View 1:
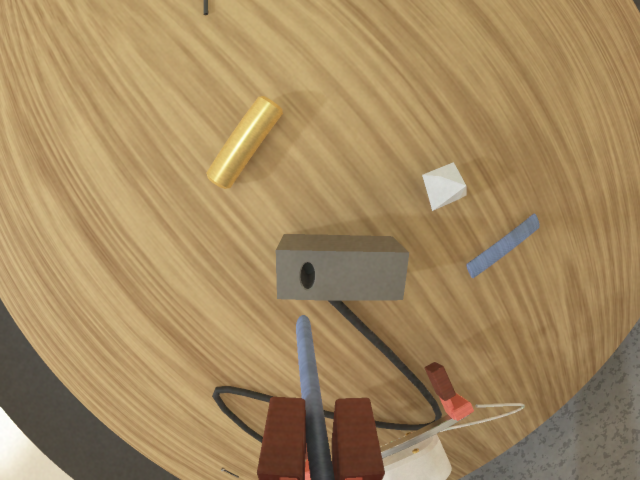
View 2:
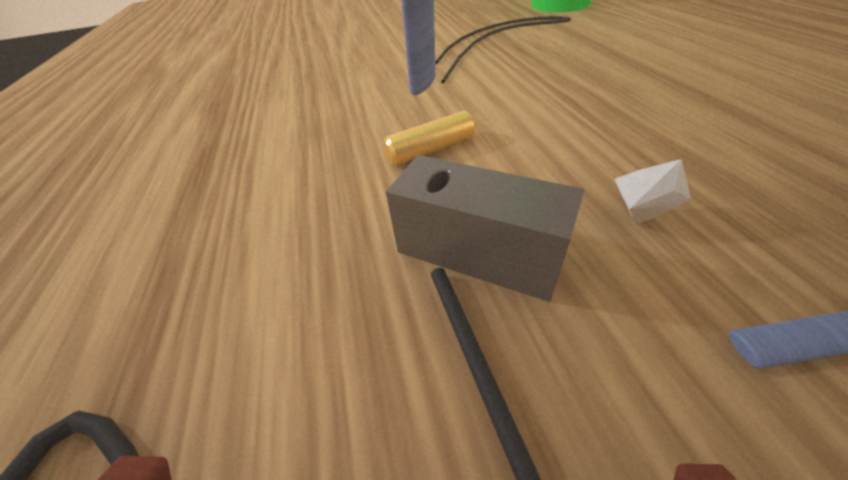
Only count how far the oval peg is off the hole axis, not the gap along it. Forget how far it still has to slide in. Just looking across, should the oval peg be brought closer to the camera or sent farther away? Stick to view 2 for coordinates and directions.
farther away

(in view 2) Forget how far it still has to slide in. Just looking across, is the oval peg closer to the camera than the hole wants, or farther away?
closer

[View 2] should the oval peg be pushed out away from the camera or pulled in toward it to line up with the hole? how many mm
pushed out away from the camera, 5.1 mm

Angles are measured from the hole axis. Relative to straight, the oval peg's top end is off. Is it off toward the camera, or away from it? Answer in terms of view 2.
toward

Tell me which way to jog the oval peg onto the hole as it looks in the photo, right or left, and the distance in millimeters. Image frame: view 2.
Right, 3.2 millimeters

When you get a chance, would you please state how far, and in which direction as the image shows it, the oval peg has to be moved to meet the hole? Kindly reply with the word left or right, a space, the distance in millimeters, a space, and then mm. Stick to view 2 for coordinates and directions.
right 3.2 mm

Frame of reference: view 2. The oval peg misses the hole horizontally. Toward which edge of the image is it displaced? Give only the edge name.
left
